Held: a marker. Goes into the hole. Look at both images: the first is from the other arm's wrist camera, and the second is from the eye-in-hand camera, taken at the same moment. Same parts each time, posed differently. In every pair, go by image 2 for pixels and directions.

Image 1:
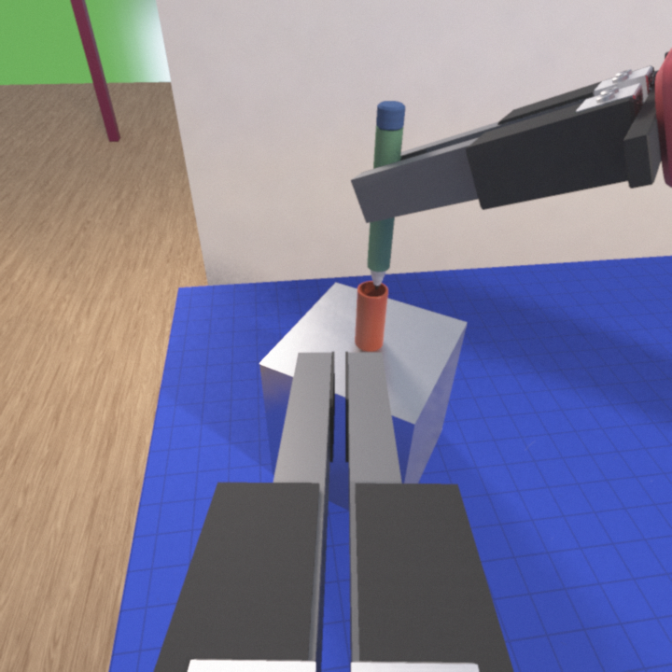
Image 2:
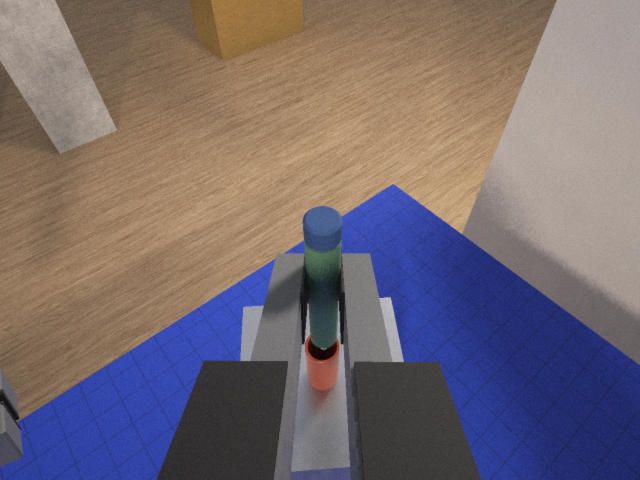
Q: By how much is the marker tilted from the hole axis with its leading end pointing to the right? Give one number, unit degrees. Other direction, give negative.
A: 0
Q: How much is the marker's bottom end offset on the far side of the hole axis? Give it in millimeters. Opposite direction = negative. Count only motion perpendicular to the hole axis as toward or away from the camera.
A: -1.9
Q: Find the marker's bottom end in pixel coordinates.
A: x=323, y=349
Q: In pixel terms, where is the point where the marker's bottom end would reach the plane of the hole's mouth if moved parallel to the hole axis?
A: x=323, y=349

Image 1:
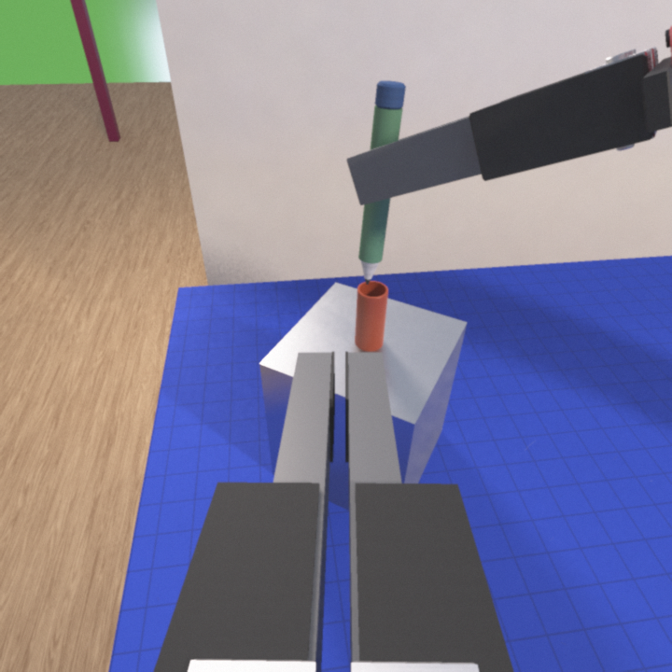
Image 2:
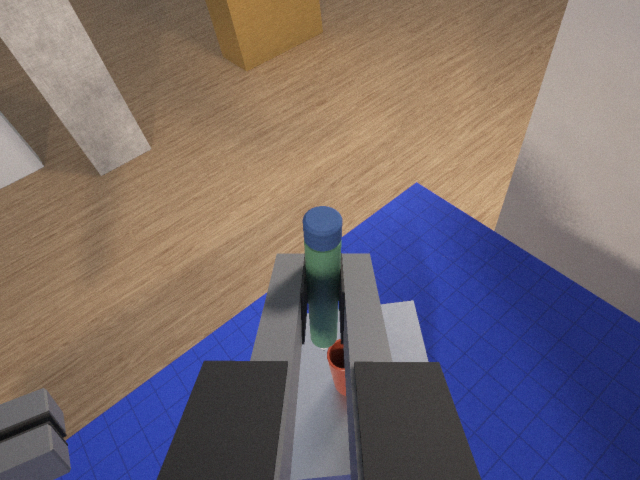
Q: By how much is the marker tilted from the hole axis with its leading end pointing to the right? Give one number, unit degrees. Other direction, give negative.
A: -6
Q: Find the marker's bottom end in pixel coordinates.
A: x=323, y=349
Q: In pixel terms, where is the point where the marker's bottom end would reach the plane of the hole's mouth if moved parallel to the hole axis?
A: x=325, y=356

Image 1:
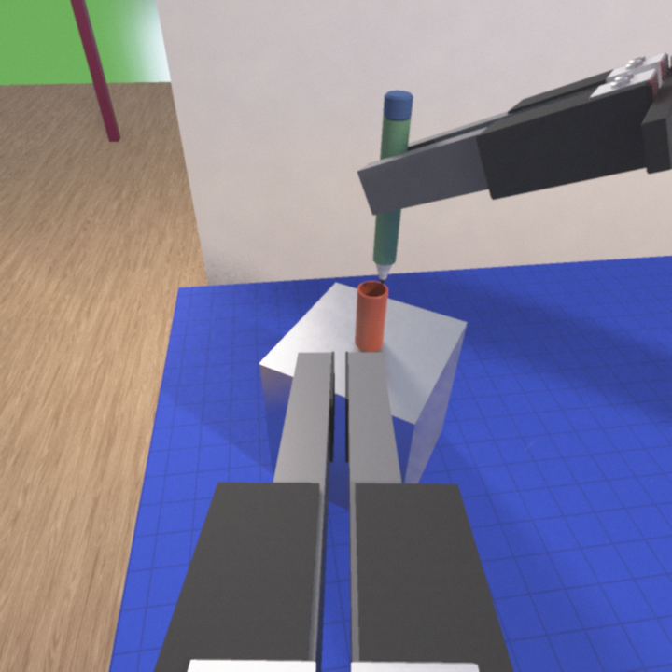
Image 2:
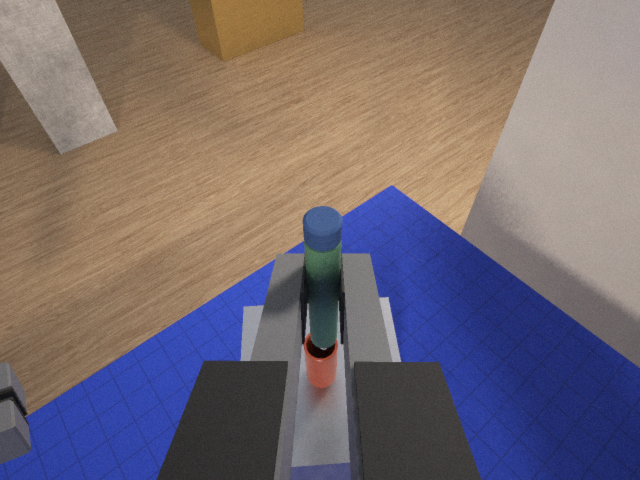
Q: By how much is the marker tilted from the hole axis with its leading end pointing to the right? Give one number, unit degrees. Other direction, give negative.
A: 0
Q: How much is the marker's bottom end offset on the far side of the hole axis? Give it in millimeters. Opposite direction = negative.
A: -4.7
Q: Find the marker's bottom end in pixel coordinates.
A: x=323, y=349
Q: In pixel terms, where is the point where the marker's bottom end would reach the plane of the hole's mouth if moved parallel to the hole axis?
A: x=323, y=353

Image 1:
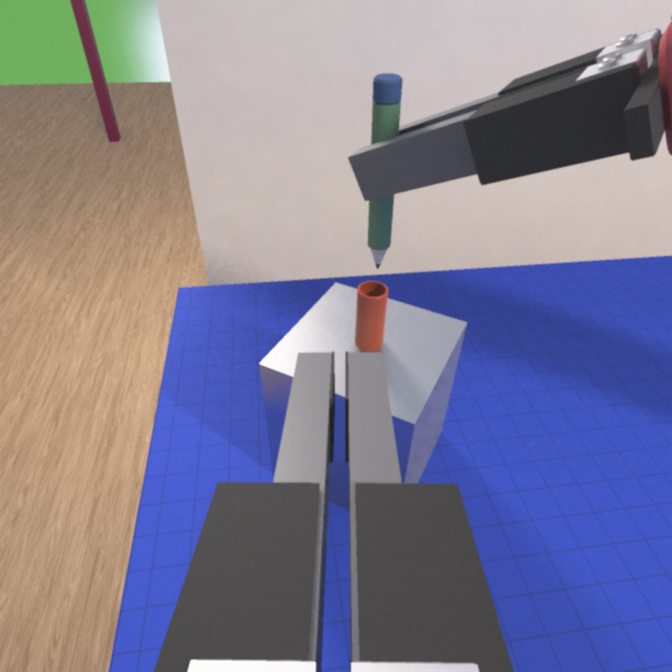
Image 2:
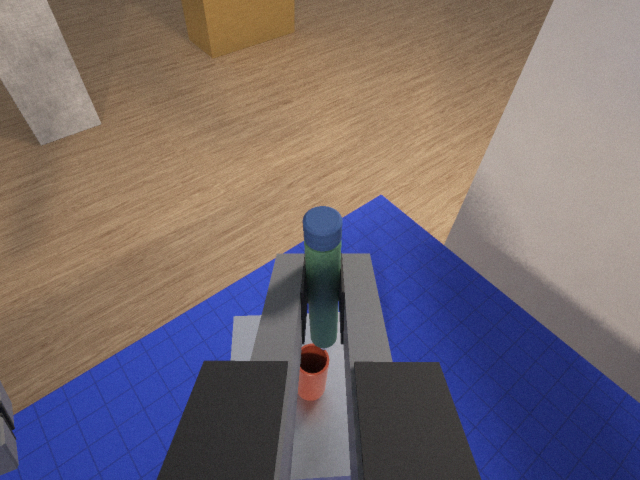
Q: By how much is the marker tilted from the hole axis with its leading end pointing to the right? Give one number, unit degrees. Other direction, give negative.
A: 3
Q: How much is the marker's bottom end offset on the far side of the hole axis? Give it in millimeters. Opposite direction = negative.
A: 1.0
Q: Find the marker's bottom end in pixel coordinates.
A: x=323, y=349
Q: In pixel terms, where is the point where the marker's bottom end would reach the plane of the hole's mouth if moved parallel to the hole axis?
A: x=322, y=358
